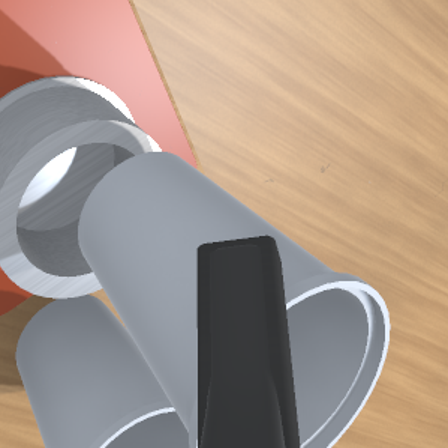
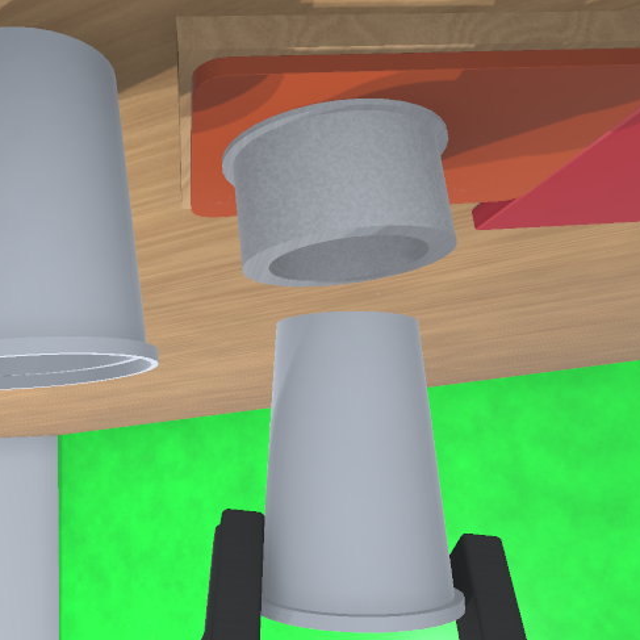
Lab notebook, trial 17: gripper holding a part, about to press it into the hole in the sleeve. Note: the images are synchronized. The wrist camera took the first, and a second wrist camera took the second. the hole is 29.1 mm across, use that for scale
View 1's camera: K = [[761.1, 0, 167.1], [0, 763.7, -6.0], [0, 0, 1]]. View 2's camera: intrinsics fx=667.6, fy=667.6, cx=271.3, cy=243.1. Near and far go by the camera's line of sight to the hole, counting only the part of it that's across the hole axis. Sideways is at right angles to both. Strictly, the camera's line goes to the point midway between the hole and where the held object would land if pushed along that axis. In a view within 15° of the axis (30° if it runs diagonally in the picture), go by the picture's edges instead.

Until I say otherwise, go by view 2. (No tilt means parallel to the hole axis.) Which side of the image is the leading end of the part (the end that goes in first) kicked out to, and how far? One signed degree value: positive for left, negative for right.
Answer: -5.7°
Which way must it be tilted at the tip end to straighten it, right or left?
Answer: left
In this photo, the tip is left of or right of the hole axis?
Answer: Left
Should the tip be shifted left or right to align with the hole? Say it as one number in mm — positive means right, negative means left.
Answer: +1.9
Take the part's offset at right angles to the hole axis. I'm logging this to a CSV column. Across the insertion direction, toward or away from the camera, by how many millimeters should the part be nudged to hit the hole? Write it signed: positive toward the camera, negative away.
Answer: 7.4
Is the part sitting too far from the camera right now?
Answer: Yes
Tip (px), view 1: (140, 213)
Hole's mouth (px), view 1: (86, 210)
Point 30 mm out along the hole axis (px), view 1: (153, 295)
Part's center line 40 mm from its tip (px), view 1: (268, 354)
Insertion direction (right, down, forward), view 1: [-0.47, -0.23, 0.85]
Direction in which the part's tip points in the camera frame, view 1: [-0.51, -0.30, 0.80]
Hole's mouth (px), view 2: (348, 260)
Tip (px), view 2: (346, 324)
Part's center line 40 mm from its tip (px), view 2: (354, 555)
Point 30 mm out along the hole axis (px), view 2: (372, 430)
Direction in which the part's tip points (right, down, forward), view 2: [0.00, -0.96, 0.28]
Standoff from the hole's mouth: 10.3 mm
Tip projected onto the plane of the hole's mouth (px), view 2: (339, 271)
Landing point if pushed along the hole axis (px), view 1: (118, 189)
